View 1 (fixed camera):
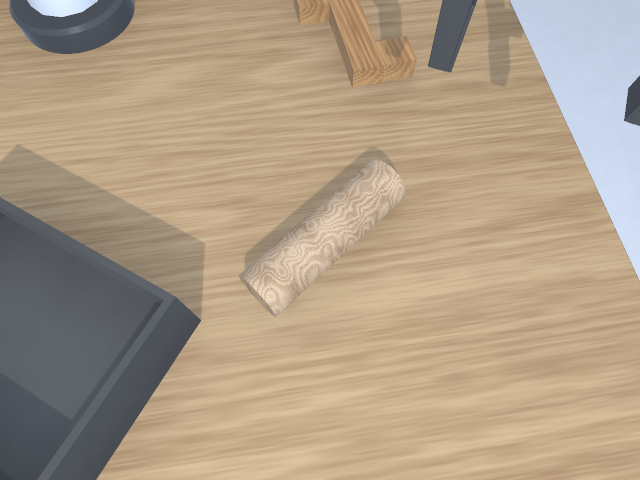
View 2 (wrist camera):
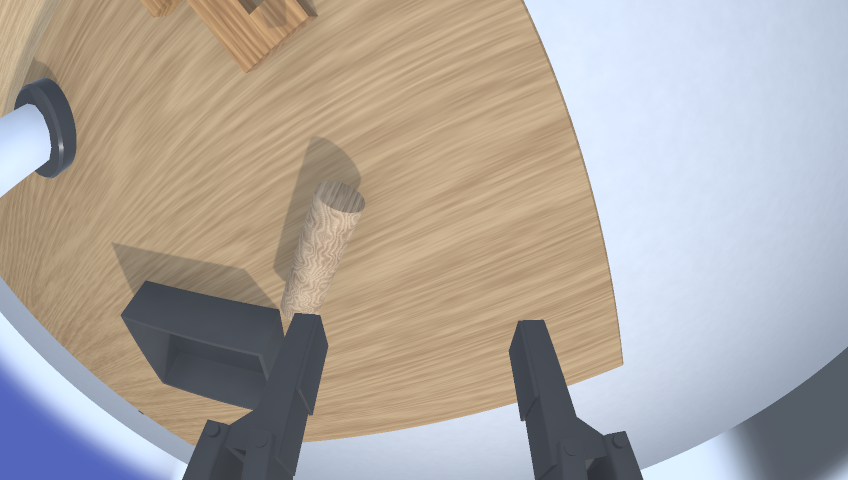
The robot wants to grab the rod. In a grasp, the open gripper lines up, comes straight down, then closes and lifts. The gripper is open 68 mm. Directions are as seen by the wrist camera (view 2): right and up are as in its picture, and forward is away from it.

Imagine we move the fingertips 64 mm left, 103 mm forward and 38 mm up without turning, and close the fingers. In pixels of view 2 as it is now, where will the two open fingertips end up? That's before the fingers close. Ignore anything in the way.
(275, 232) and (373, 234)

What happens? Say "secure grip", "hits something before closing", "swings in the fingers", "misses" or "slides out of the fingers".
secure grip
